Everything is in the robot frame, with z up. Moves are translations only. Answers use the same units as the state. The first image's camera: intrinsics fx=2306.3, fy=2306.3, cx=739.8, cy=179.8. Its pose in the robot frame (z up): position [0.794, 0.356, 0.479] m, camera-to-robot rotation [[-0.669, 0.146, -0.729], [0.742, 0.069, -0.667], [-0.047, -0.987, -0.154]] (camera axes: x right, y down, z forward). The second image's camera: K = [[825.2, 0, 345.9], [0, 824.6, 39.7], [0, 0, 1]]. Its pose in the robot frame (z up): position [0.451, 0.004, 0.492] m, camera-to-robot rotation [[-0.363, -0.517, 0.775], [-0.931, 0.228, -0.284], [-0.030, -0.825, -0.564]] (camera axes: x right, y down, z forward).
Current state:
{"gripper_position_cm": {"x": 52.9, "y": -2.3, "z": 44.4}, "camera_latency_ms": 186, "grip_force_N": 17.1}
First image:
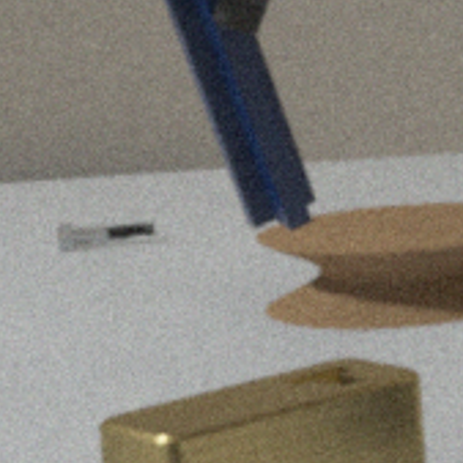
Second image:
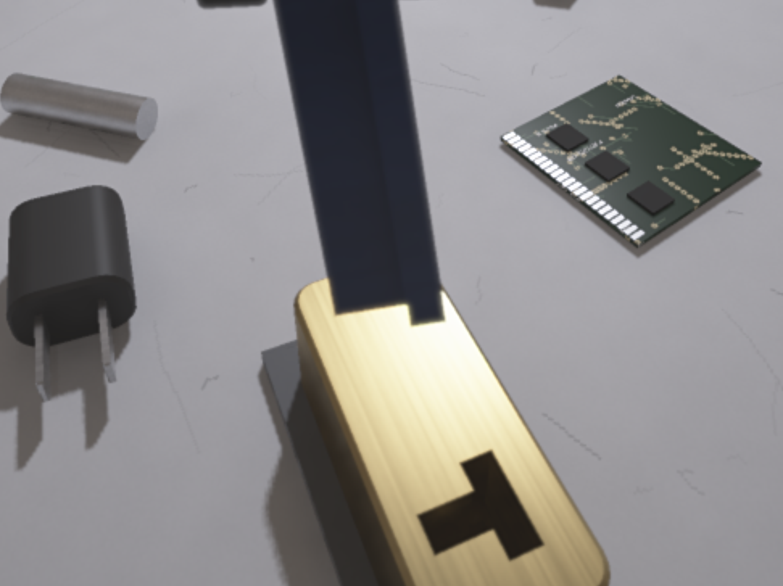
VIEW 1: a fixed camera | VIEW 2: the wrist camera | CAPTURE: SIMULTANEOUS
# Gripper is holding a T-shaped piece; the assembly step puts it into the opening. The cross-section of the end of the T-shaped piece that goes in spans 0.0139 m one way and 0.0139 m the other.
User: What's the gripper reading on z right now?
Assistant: 44.4 cm
